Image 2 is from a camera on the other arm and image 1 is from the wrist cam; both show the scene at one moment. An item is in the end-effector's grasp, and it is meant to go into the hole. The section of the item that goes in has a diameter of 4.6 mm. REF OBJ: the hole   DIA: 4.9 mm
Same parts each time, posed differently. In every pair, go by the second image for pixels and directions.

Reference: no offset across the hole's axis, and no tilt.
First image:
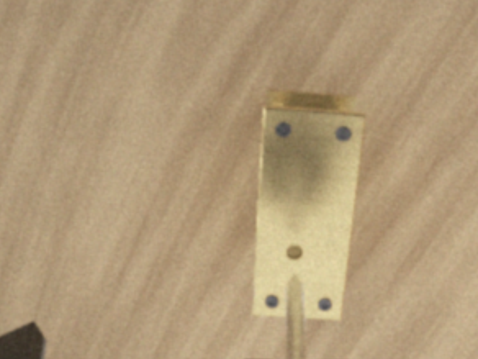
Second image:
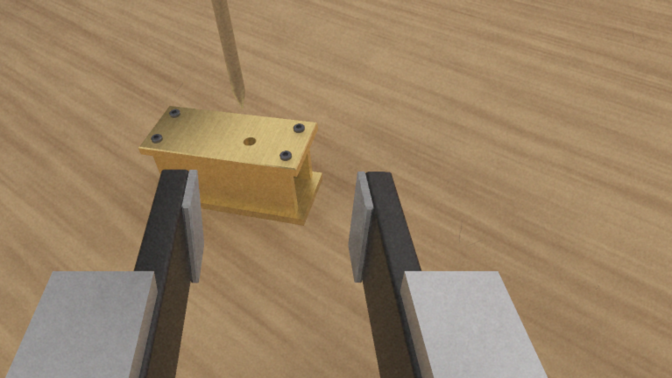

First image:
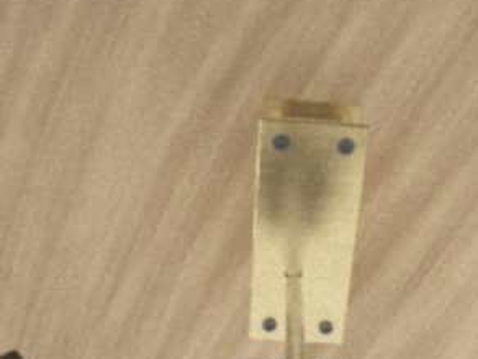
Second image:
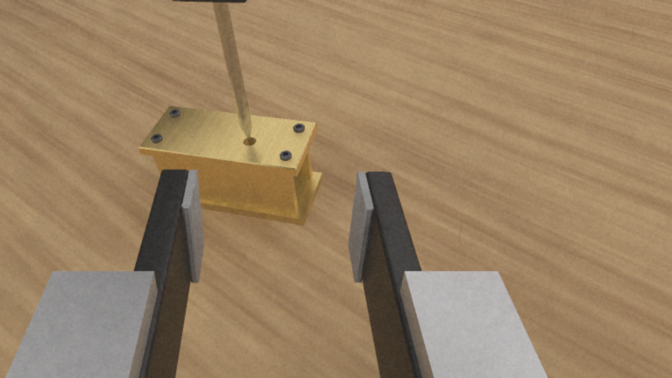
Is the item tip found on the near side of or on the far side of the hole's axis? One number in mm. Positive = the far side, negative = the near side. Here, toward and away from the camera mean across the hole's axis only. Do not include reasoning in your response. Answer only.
0
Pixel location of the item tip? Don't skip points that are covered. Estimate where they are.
x=249, y=139
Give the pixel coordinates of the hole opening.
x=249, y=141

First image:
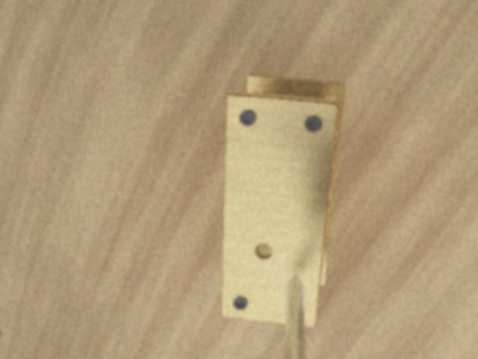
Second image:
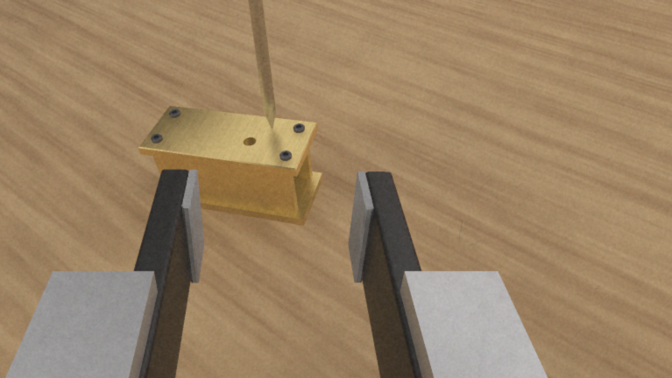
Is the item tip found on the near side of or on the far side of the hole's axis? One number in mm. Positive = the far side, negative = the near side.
5
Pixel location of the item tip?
x=272, y=128
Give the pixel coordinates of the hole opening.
x=249, y=141

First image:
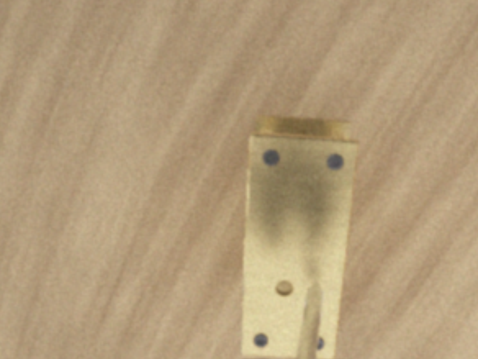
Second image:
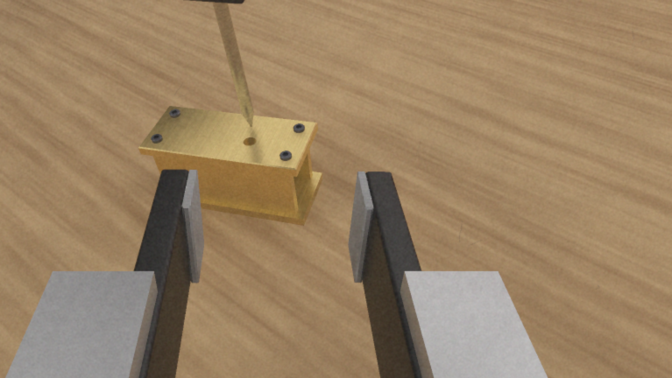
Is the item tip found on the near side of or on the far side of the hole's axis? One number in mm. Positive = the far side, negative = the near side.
9
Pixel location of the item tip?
x=251, y=126
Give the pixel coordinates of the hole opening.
x=249, y=141

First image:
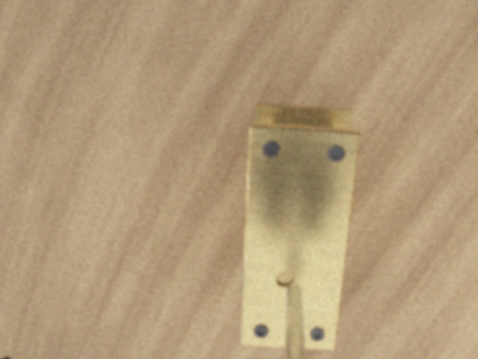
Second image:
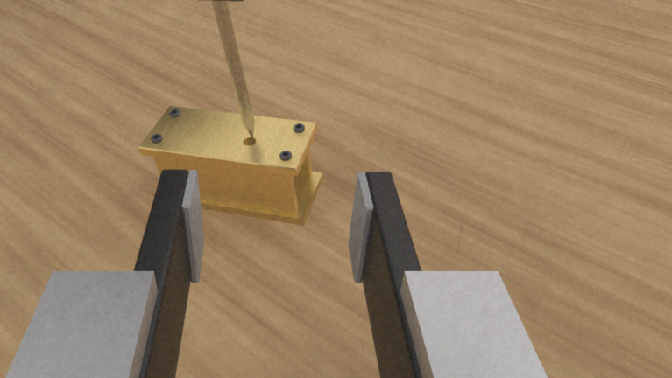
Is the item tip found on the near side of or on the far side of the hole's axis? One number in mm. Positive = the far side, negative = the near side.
2
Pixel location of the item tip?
x=252, y=136
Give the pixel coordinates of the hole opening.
x=249, y=141

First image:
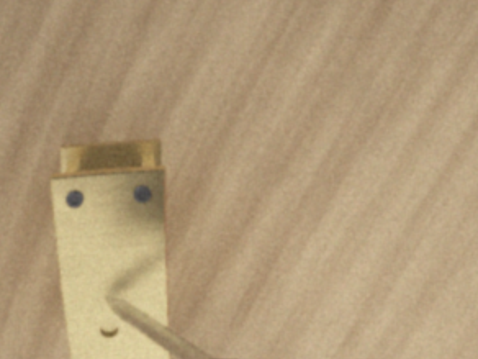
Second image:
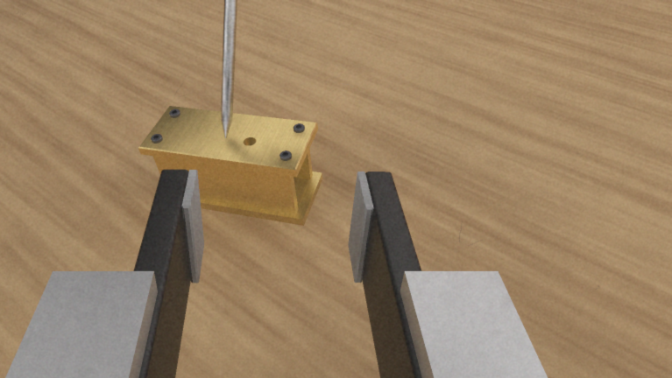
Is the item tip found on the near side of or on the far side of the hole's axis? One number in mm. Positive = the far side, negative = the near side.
5
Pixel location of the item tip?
x=225, y=138
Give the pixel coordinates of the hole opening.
x=249, y=141
